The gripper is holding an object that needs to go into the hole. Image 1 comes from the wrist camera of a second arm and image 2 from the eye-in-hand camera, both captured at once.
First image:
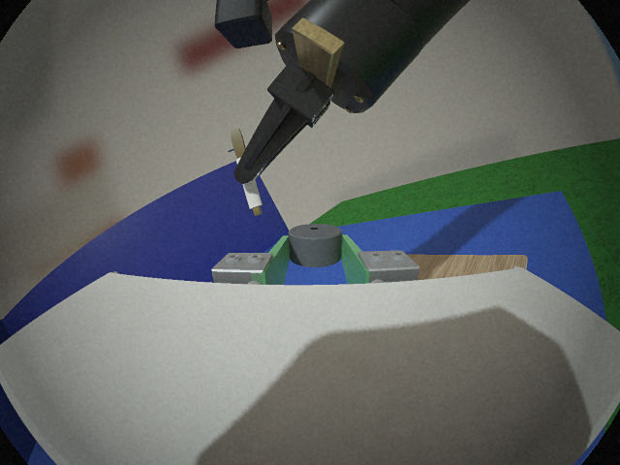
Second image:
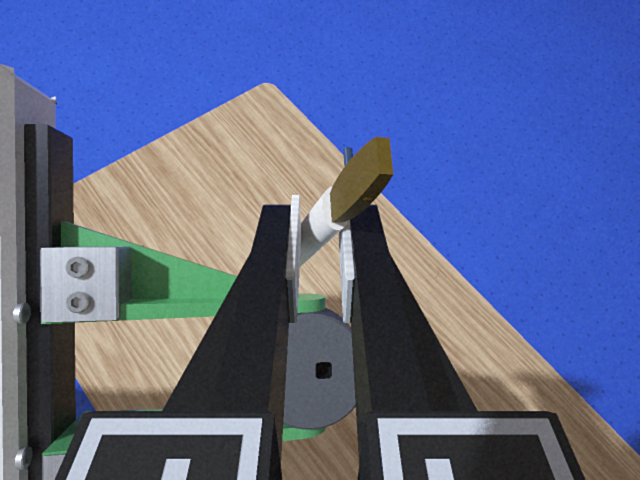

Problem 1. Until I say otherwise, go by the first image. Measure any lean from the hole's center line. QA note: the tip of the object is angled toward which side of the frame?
Right
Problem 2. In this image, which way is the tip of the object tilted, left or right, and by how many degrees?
Right, 14.2 degrees
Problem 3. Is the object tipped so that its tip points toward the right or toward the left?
Its tip points toward the right.
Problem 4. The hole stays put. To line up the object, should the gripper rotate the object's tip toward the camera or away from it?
Rotate the tip 13.3° away from the camera.
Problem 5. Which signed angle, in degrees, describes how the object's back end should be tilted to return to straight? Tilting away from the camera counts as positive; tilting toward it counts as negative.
-13.3°
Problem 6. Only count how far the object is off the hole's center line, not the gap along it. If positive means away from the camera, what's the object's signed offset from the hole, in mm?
-4.5 mm
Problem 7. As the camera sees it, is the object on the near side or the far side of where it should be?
the near side
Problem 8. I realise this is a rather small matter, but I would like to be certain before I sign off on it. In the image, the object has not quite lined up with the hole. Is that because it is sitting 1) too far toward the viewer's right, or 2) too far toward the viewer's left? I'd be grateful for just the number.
2
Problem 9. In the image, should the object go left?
No
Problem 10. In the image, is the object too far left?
Yes
